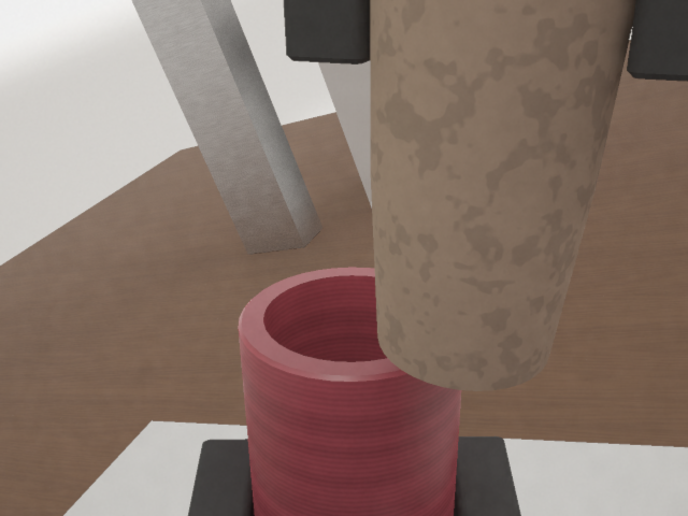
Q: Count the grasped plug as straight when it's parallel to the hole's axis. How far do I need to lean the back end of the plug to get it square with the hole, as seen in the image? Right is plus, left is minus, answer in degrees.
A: -2°

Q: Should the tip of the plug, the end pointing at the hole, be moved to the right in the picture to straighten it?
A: Yes

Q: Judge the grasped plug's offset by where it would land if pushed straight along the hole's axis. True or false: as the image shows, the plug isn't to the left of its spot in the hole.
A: True

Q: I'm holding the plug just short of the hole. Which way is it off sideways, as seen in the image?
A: Right.

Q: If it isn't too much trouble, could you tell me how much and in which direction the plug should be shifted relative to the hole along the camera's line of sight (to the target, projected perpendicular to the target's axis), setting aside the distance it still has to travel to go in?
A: 9.0 mm away from the camera

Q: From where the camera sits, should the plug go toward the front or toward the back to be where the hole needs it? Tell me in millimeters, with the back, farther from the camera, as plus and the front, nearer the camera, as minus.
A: +9.0 mm

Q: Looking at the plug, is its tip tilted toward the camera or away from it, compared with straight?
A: away

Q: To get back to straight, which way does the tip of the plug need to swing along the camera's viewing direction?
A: Toward the camera

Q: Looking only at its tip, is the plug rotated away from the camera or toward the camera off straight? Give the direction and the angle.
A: Away from the camera, 2°
